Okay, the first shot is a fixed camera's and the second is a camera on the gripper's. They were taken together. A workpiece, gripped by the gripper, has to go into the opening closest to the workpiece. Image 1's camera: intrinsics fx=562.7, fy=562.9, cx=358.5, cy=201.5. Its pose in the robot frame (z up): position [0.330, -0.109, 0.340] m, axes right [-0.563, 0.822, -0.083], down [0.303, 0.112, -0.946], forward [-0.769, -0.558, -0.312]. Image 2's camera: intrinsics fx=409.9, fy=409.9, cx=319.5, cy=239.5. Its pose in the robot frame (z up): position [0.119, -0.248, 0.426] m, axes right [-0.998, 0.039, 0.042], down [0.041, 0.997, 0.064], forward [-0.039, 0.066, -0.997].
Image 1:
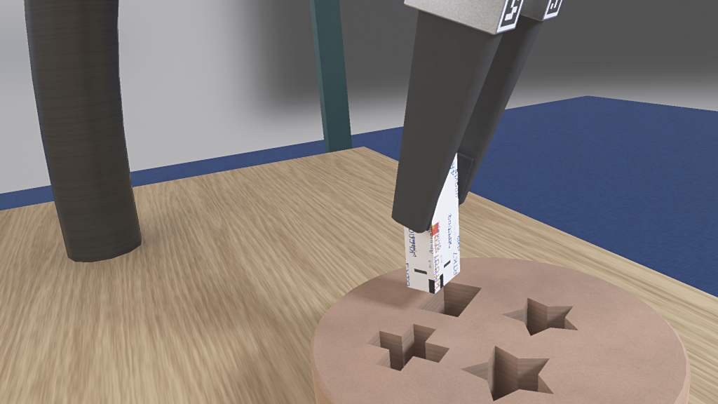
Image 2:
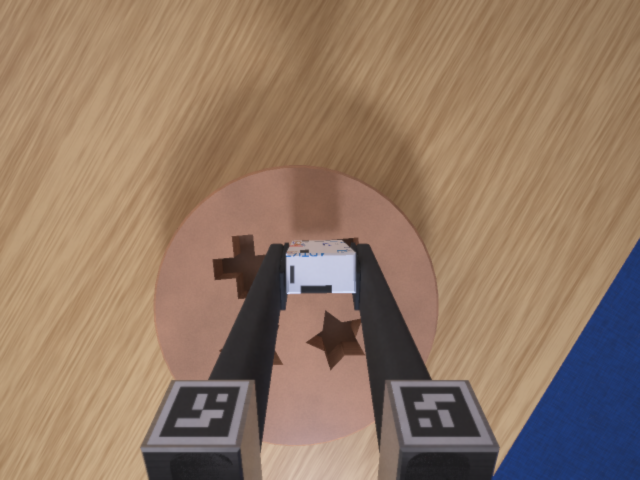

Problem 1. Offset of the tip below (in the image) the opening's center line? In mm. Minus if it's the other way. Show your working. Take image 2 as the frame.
Tip at (317, 254), opening at (331, 259)
Gap along the axis ≈ 12.3 mm
Pushed straight in, it lands at (316, 252)
Its miss has a component of 7.0 px toward the top of the picture
Scale that way ≈ 1.83 px/mm
Offset = 7.0 / 1.83 = 3.8 mm
=> -3.8

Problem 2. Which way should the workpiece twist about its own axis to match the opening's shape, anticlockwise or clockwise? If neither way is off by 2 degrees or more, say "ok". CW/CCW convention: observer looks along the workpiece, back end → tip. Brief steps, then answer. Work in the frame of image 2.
Across its tip, its midline runs from (294, 254) to (340, 254)
Matched to the opening, that would run from (294, 256) to (339, 252)
So it's rolled about 4° clockwise
=> anticlockwise

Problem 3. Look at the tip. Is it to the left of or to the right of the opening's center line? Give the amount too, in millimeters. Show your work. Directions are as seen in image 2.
Tip at (317, 254), opening at (331, 259)
Gap along the axis ≈ 12.3 mm
Pushed straight in, it lands at (316, 252)
Its miss has a component of 14.7 px to the left
Scale that way ≈ 1.83 px/mm
Offset = 14.7 / 1.83 = 8.0 mm
=> left, 8.0 mm

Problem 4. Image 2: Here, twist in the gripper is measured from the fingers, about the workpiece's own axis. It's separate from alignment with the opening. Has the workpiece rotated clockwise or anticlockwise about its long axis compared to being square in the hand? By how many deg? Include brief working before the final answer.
Across its tip, its midline runs from (294, 254) to (340, 254)
Square in the fingers, that would run from (294, 254) to (340, 254)
So it's rolled about 0°
=> 0 degrees
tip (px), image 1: (434, 280)
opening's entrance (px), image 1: (450, 297)
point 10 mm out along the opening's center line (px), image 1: (449, 279)
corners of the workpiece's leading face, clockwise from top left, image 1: (410, 287), (434, 268), (457, 273), (434, 294)
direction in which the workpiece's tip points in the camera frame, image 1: [0.08, 0.94, 0.33]
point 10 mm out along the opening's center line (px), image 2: (332, 261)
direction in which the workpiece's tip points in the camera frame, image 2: [-0.03, -0.07, 1.00]
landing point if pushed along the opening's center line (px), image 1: (435, 303)

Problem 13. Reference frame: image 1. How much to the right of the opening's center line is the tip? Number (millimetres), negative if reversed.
-7.3

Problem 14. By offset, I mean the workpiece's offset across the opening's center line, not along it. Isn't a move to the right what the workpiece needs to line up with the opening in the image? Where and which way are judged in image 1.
Yes
